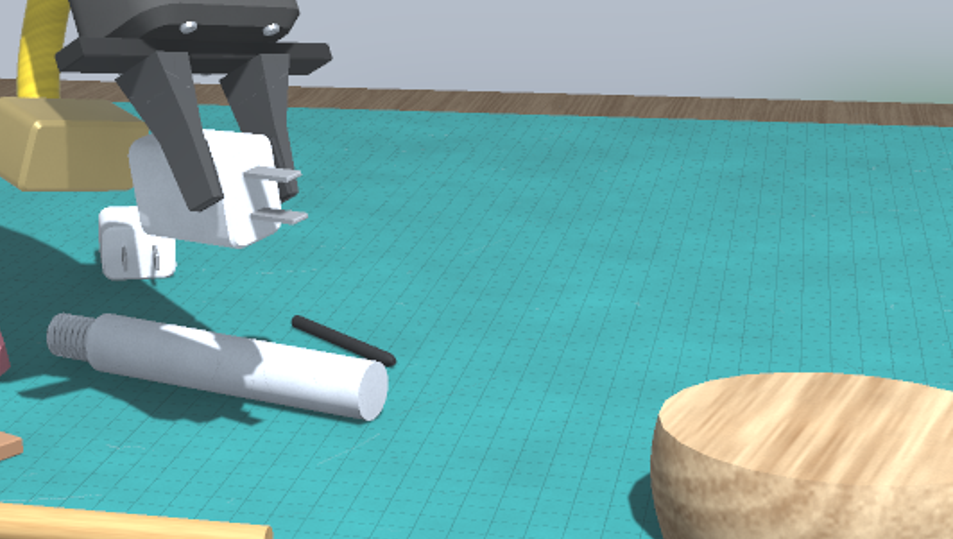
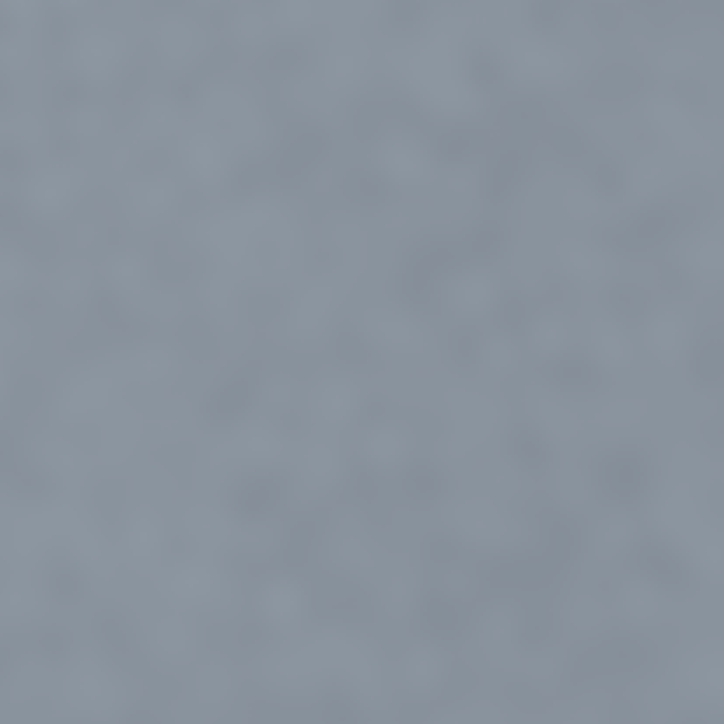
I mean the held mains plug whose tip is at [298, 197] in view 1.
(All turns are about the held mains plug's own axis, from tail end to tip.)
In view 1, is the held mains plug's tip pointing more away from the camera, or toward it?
Toward
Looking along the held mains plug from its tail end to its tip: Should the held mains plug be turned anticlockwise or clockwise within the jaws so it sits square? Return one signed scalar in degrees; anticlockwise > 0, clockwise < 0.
+16
